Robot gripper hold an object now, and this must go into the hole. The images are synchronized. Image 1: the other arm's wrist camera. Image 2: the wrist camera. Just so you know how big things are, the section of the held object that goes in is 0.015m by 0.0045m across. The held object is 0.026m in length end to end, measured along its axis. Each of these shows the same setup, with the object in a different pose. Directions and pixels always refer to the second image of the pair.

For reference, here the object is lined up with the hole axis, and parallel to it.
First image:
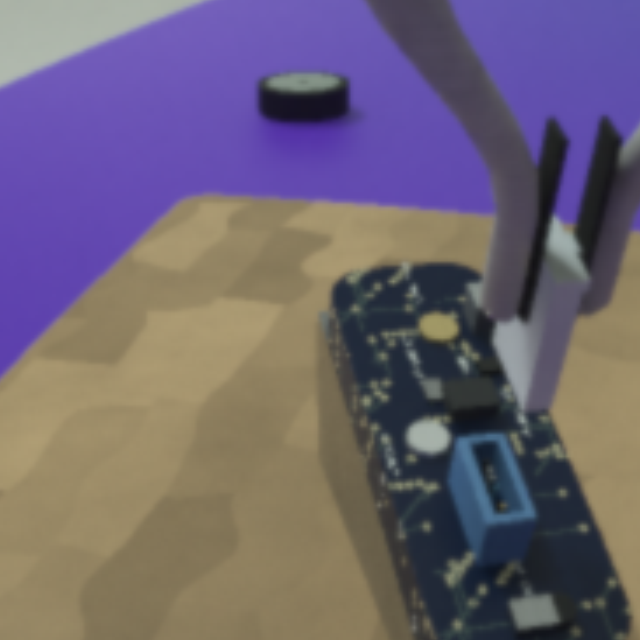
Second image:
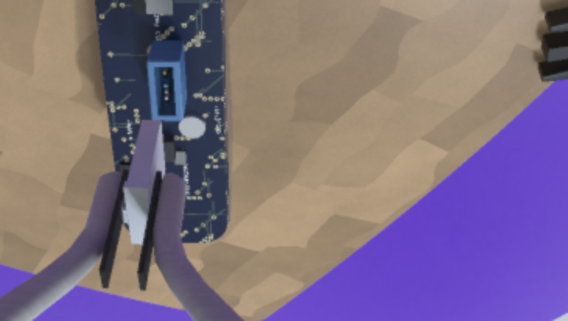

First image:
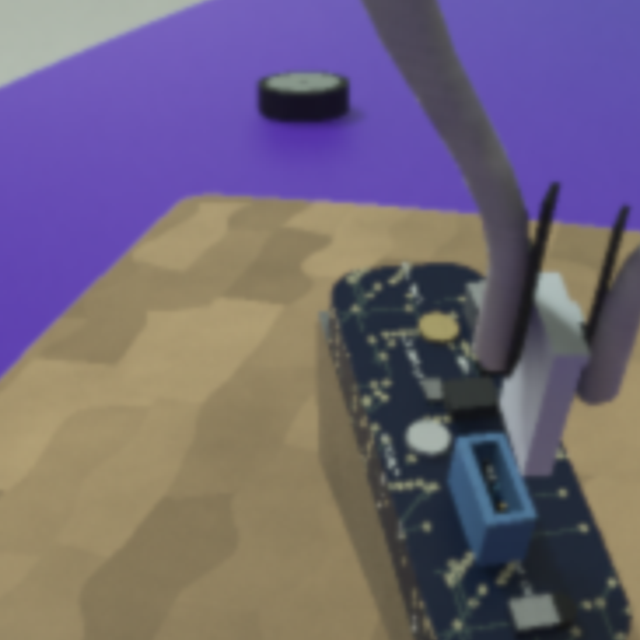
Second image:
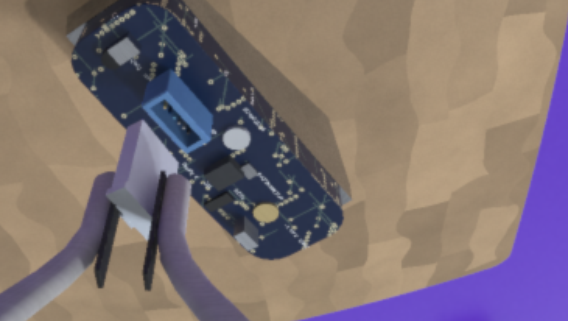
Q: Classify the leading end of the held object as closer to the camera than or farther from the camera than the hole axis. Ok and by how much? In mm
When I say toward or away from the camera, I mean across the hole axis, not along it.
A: Closer, 4.5 mm
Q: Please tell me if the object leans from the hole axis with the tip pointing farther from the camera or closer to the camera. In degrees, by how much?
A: 0°
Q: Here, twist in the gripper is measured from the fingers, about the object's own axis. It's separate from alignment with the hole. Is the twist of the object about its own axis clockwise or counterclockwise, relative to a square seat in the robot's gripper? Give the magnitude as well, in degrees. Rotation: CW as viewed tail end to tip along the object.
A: Counterclockwise, 31°
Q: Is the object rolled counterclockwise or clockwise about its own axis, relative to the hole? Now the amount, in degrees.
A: Clockwise, 5°
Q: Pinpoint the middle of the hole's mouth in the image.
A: (176, 124)
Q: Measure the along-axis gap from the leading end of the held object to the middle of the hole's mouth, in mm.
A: 16.3 mm

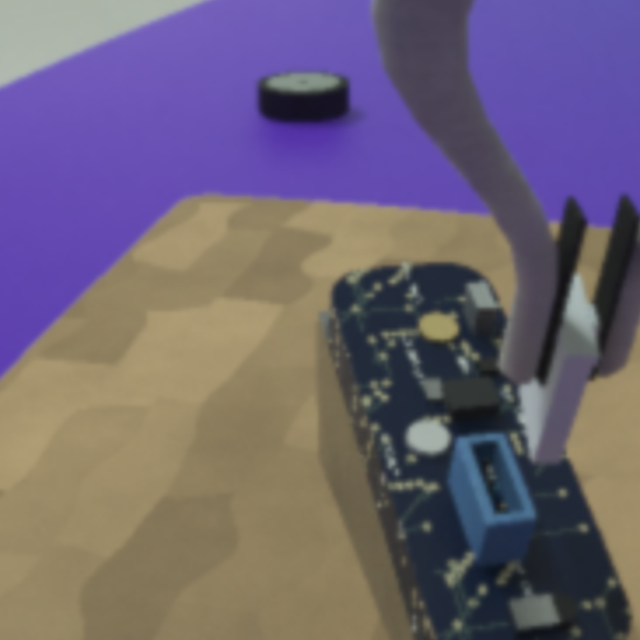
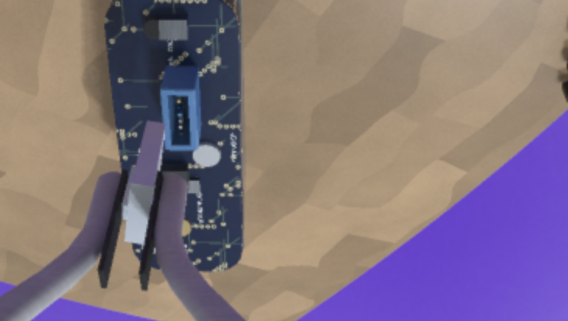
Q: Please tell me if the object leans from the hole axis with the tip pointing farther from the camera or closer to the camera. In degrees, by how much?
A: Farther, 3°
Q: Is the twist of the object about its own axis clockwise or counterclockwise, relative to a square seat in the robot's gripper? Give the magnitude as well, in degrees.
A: Clockwise, 10°
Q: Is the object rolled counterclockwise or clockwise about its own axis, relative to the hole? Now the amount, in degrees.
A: Clockwise, 10°
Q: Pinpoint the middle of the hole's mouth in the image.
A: (179, 121)
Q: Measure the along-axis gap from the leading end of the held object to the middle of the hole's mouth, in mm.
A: 11.2 mm
